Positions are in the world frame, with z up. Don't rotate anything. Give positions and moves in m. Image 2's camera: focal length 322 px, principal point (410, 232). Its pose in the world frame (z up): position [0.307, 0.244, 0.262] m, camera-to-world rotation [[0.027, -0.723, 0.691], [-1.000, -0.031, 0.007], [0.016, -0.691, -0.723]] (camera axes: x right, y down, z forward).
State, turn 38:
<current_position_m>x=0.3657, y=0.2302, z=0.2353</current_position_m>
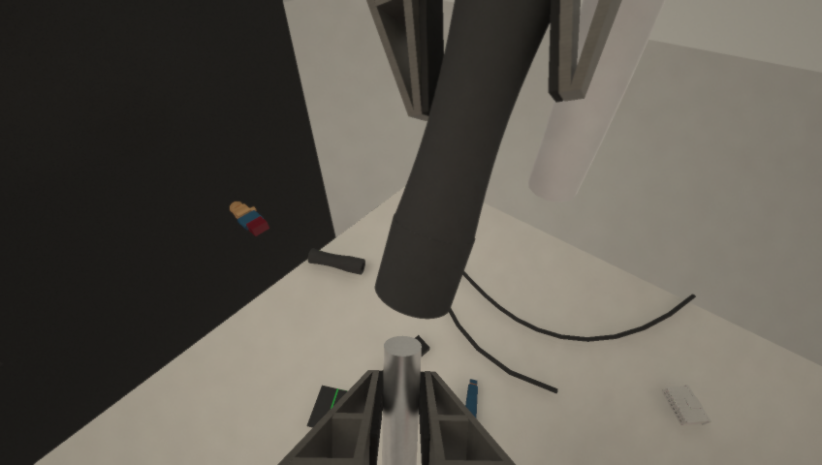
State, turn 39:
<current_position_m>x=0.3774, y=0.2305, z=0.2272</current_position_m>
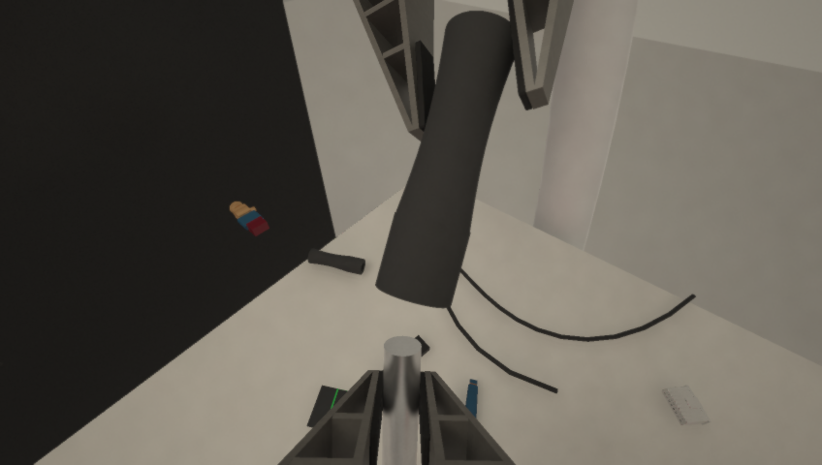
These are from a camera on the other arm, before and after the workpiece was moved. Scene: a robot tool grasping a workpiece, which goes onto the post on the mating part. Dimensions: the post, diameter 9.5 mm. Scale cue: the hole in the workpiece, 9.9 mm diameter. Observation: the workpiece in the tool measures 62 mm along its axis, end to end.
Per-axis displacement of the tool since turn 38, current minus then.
x=0.0117, y=0.0003, z=-0.0081

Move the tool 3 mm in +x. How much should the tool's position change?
x=0.0030, y=0.0000, z=0.0000
